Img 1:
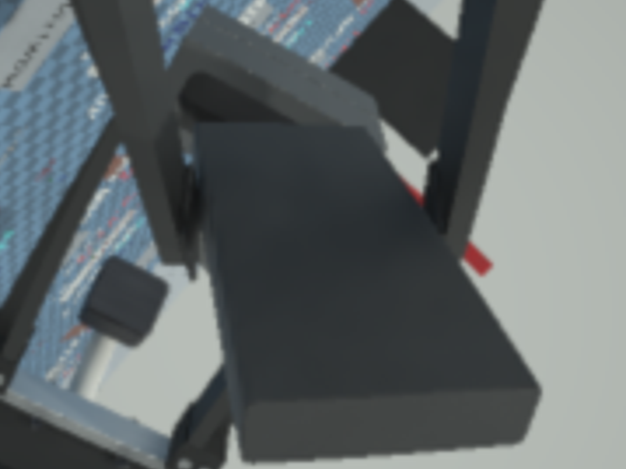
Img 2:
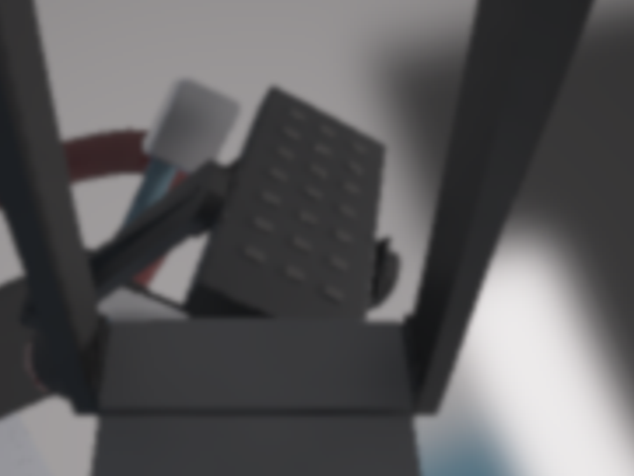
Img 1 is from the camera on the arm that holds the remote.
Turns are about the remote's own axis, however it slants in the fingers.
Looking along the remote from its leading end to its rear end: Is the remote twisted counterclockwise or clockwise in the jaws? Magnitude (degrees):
counterclockwise, 7°
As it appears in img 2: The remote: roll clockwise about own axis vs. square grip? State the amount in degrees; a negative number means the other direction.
-7
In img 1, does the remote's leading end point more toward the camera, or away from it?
away
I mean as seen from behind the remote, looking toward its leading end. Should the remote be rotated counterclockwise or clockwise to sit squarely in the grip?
counterclockwise
